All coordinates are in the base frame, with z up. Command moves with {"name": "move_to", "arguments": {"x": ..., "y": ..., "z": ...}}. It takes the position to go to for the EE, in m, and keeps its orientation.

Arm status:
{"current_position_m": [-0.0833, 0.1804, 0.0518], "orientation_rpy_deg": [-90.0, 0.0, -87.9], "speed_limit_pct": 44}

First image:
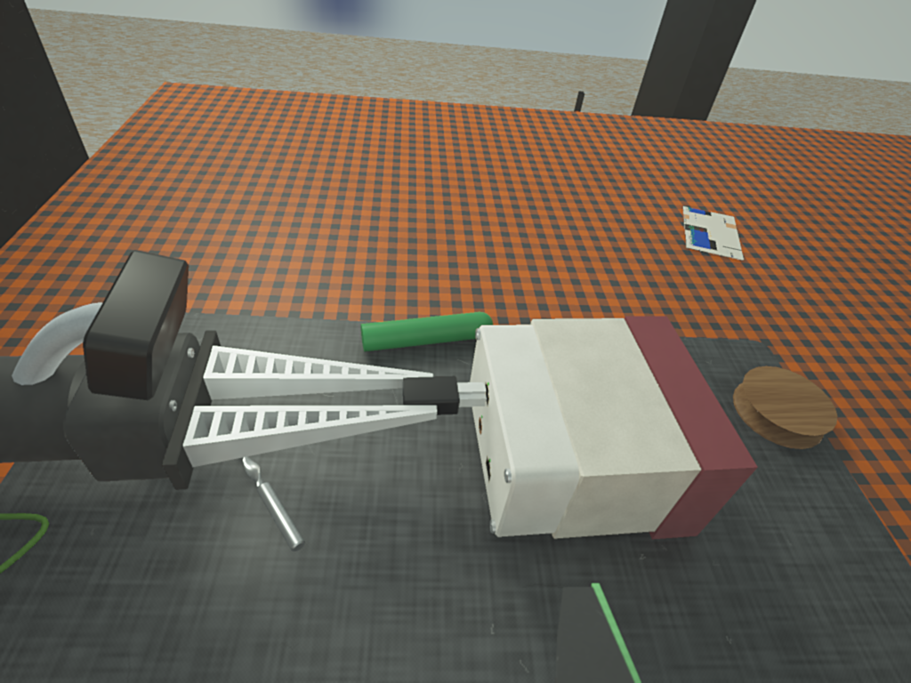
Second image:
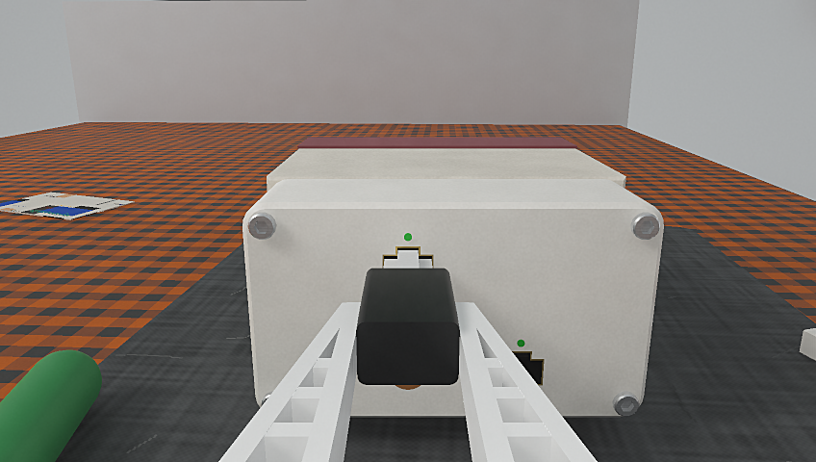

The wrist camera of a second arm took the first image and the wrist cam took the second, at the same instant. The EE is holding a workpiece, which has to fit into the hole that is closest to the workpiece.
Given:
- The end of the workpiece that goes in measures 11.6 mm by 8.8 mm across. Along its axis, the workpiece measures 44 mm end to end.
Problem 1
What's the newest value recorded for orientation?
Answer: [-90.0, 0.0, -87.9]

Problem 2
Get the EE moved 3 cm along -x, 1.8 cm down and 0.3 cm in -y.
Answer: {"name": "move_to", "arguments": {"x": -0.1133, "y": 0.1774, "z": 0.0338}}
